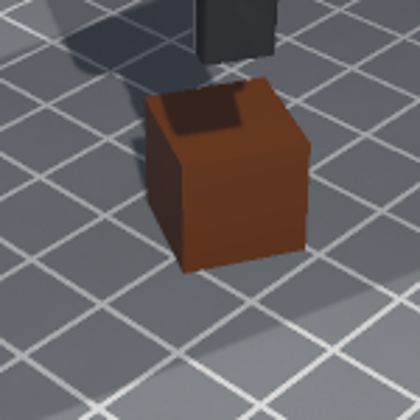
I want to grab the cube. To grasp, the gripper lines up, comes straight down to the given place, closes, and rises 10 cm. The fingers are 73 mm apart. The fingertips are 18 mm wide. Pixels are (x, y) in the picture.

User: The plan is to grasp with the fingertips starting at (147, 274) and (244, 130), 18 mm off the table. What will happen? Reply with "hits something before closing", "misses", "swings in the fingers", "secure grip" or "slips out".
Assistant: hits something before closing
